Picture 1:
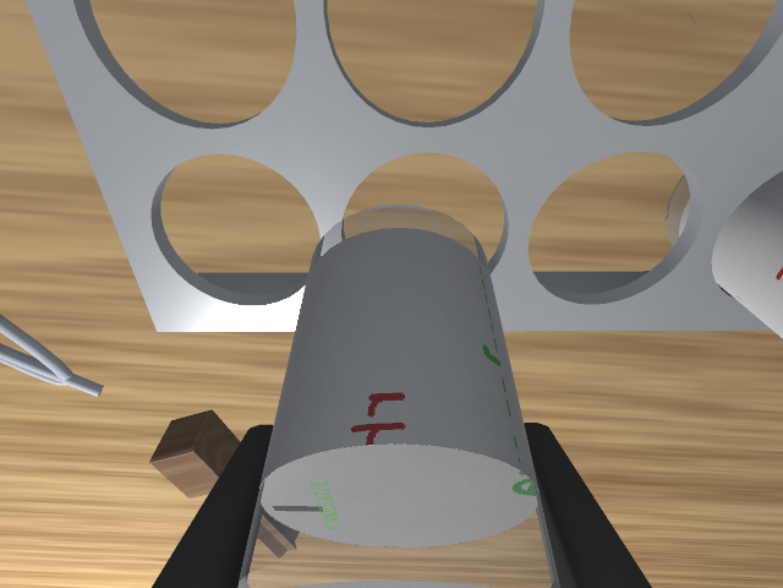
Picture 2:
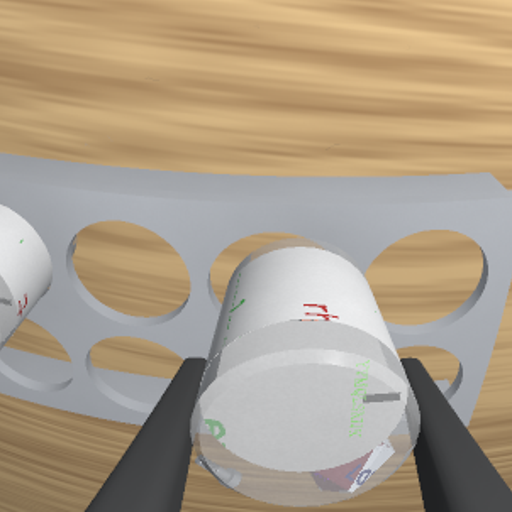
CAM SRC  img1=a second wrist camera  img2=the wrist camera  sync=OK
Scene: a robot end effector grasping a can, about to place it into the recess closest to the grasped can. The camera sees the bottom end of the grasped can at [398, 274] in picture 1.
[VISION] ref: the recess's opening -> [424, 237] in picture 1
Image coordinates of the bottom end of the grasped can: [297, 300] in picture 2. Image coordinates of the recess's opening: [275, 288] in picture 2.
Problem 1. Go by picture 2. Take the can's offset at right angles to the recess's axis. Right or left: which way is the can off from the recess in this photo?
It's off to the right.
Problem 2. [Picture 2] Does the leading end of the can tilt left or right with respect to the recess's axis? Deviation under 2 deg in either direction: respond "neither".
neither
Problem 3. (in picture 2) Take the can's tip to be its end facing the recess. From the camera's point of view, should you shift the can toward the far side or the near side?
The far side
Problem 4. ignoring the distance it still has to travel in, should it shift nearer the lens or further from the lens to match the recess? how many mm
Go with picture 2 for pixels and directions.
further from the lens, 4.3 mm
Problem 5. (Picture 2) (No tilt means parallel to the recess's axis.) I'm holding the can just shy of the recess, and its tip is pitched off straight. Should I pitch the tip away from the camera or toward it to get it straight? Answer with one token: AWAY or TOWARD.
TOWARD
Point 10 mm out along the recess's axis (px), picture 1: [427, 254]
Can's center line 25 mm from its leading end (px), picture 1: [398, 354]
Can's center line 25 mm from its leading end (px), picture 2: [300, 338]
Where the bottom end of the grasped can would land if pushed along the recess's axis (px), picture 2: [297, 278]
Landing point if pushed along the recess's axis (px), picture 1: [398, 251]
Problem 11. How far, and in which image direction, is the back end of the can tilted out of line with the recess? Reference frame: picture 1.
2° to the left
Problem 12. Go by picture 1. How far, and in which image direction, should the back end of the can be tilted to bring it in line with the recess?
2° to the right
